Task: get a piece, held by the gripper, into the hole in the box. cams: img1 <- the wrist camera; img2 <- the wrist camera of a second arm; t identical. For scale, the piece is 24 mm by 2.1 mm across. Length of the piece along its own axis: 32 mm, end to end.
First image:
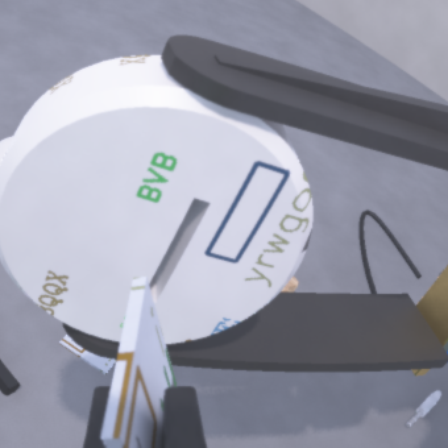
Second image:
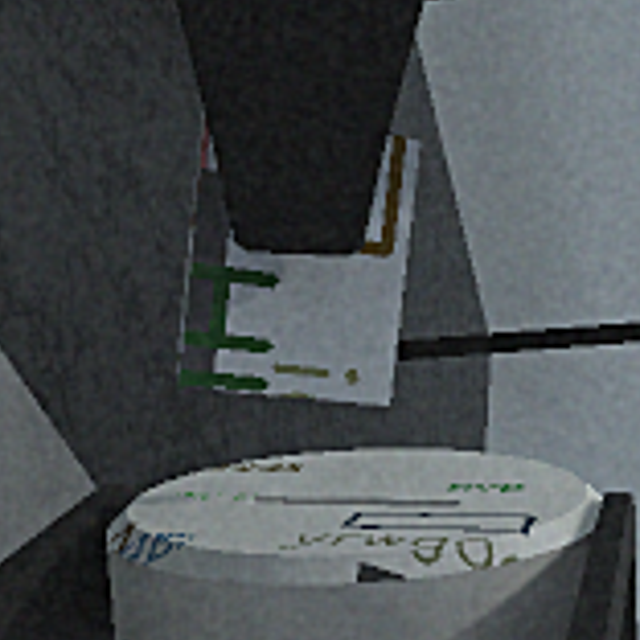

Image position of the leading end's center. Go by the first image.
(156, 334)
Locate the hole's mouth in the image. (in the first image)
(173, 254)
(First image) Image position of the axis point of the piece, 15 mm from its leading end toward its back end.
(148, 399)
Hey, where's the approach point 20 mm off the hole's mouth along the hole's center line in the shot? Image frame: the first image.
(176, 341)
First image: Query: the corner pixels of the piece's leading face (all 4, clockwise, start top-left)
(133, 277), (146, 275), (176, 382), (165, 384)
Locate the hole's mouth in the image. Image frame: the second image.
(354, 501)
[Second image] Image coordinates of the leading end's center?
(286, 396)
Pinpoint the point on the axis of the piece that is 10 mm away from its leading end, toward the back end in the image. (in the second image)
(295, 310)
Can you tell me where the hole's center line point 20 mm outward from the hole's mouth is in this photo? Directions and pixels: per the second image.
(347, 333)
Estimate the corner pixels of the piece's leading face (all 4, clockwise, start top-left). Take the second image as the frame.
(174, 385), (384, 404), (389, 406), (178, 387)
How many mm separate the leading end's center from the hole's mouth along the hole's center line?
12 mm
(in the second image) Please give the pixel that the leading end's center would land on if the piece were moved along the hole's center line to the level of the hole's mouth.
(292, 500)
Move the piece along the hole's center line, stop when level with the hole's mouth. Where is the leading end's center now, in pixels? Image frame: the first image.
(156, 283)
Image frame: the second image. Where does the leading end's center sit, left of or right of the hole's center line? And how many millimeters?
7 mm left
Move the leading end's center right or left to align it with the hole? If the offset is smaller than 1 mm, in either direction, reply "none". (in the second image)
Right
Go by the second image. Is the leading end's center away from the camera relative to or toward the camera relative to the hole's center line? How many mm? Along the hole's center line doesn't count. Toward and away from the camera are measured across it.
3 mm away
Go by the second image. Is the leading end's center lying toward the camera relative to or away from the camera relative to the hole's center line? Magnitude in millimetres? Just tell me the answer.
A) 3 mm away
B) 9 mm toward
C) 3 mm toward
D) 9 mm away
A
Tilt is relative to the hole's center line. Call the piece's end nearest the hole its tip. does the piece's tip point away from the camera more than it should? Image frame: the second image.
no
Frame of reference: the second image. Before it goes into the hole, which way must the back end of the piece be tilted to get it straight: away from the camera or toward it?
The back end must be tilted 4° toward the camera.
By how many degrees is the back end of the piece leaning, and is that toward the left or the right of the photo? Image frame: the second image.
9°, toward the right.
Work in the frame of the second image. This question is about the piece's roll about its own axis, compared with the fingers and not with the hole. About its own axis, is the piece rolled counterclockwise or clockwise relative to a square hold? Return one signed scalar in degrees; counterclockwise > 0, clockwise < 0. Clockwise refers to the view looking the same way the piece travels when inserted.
13
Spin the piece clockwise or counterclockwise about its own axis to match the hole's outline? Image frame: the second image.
Clockwise
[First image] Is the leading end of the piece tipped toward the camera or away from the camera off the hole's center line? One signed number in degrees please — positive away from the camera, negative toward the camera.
9
